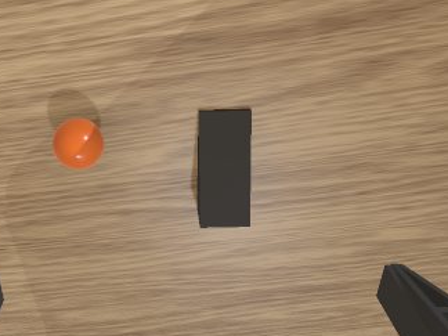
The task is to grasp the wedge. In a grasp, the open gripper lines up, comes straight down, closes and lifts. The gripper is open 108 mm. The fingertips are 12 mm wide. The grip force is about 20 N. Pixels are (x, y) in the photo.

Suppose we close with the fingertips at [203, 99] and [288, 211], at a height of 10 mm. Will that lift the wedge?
No.
